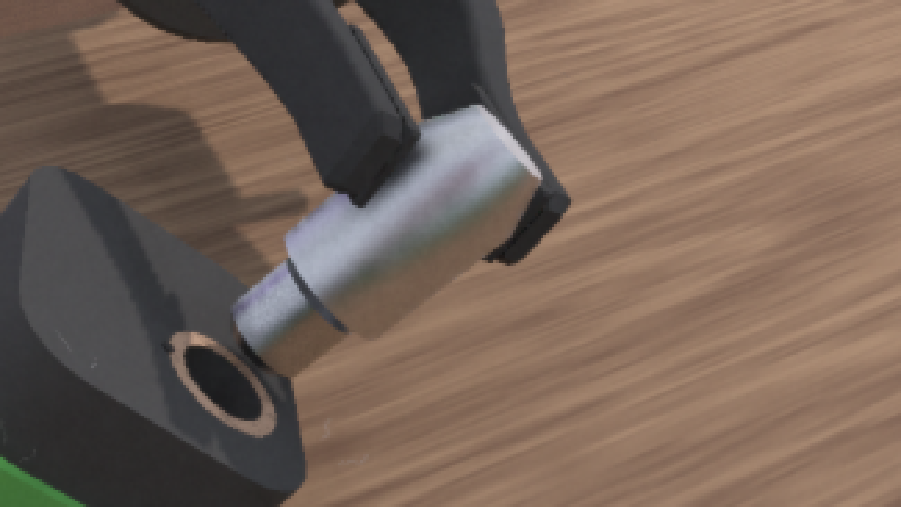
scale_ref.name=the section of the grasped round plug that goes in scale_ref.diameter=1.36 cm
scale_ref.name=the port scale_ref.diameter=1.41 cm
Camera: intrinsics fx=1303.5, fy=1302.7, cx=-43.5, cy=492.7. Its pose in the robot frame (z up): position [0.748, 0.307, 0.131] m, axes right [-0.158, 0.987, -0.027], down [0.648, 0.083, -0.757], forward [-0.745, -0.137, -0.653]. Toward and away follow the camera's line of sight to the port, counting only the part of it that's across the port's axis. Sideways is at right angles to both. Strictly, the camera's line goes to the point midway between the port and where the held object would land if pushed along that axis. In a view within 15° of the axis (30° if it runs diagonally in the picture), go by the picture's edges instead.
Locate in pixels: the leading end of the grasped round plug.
[254, 348]
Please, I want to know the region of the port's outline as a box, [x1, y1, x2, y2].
[183, 345, 261, 421]
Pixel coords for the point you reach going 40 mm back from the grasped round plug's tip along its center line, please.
[495, 153]
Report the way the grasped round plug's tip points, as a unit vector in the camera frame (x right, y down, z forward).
[-0.64, 0.56, 0.53]
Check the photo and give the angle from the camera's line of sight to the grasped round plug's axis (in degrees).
72°
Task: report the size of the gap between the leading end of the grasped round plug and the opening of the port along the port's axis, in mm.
3.8 mm
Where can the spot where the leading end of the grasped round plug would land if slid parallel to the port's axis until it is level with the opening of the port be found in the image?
[236, 366]
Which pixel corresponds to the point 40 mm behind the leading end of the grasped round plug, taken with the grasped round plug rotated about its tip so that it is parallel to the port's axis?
[470, 133]
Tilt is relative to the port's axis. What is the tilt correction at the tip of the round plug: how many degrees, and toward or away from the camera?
4° away from the camera
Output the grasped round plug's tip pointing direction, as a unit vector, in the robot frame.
[0.06, -0.66, -0.75]
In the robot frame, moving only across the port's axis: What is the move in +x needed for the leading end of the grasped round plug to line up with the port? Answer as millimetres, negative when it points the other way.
6.7
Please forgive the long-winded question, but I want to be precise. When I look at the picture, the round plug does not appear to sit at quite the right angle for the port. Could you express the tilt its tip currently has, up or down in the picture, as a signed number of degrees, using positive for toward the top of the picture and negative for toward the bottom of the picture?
+6°
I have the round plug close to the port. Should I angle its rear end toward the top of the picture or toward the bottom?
Top
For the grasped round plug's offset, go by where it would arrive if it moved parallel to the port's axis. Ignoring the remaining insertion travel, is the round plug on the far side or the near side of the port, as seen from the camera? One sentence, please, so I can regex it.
It is on the far side.
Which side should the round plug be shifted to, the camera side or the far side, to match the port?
The camera side, 7.2 mm.
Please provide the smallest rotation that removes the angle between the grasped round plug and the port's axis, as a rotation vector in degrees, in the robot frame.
[7, 1, -1]
